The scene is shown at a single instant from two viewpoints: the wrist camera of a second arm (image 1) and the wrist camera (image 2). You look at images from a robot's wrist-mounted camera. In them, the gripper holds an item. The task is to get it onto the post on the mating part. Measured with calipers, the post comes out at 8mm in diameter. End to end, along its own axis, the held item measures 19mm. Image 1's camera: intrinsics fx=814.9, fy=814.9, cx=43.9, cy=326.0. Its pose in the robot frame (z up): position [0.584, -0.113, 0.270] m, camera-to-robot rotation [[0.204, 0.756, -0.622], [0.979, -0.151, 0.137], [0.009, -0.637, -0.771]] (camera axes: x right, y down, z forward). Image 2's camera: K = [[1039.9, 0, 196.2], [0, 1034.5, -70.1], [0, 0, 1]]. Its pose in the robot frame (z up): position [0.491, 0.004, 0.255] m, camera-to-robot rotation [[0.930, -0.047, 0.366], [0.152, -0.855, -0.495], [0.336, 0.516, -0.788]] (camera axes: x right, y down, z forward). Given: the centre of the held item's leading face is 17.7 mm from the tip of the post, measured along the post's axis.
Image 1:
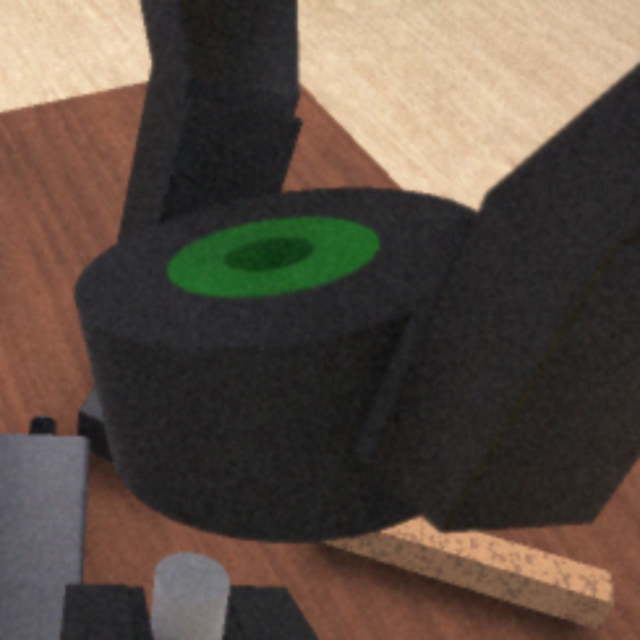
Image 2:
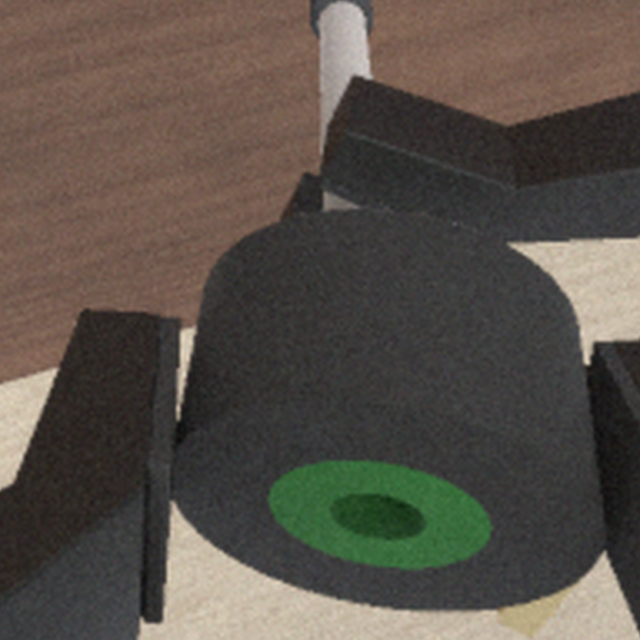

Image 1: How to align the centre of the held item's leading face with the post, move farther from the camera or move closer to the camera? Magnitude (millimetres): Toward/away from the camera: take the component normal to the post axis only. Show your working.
Image 1: leading end at (292, 426), post at (192, 576)
Image 2: leading end at (384, 322), post at (358, 271)
Let g be the gap along the axis, d the offset away from image 1's camera, and s the offset to the right in image 1
s ≈ 8.0 mm
In image 1 it looks 16.2 mm out along the axis: 0.77 g + 0.64 d - 0.04 s = 16.2
In image 2 it looks 5.0 mm out along the axis: 0.66 g - 0.52 d - 0.54 s = 5.0
Solving: g = 17.7 mm, d = 4.5 mm
Final answer: 4.5 mm closer
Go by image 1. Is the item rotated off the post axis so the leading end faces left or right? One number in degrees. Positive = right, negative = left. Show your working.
Leading end at (292, 426)
10 mm back along its center line: (280, 340)
If it were straight, that would be at (306, 337)
The difference has a component of 25.3 px left
At about 10.74 px/mm, that's 25.3 / 10.74 = 2.4 mm
Its back end leans asin(2.4 / 10) = 14° that way, so its leading end points right
Final answer: 14
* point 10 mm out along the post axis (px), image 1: (200, 499)
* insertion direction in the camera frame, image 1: [-0.02, 0.92, 0.40]
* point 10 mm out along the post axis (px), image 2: (363, 333)
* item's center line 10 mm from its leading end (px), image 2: (381, 416)
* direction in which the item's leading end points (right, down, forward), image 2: [0.18, -0.59, 0.79]
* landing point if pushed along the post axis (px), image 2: (374, 210)
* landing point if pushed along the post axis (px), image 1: (270, 565)
